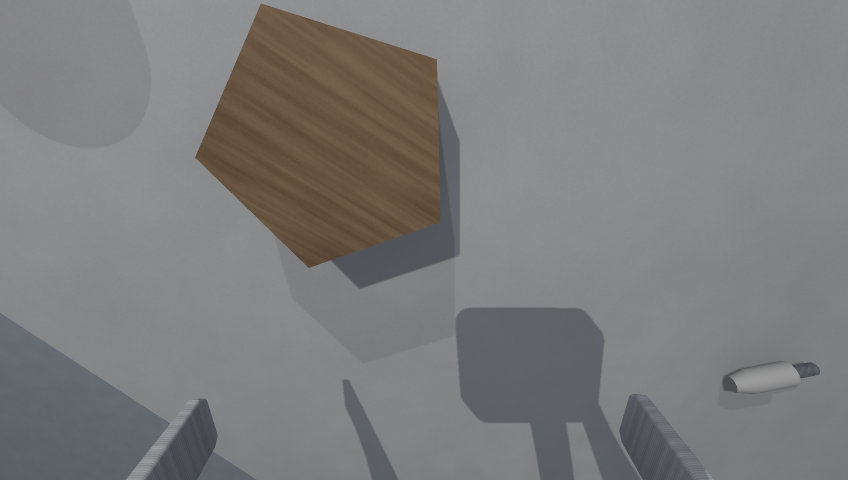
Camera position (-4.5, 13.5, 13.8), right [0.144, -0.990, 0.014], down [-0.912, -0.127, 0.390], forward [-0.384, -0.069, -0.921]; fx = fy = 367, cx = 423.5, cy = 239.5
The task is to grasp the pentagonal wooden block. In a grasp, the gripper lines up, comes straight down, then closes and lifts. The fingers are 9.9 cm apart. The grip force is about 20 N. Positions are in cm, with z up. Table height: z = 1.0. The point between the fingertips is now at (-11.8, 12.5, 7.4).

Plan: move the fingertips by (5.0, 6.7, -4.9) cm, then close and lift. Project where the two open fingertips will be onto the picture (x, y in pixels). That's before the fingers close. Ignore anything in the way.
(54, 136) and (387, 136)

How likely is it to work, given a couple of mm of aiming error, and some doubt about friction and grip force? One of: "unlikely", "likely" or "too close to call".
unlikely

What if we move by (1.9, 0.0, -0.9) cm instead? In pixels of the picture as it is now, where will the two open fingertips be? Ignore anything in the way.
(226, 328) and (631, 325)

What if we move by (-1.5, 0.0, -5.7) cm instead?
(289, 324) and (537, 322)
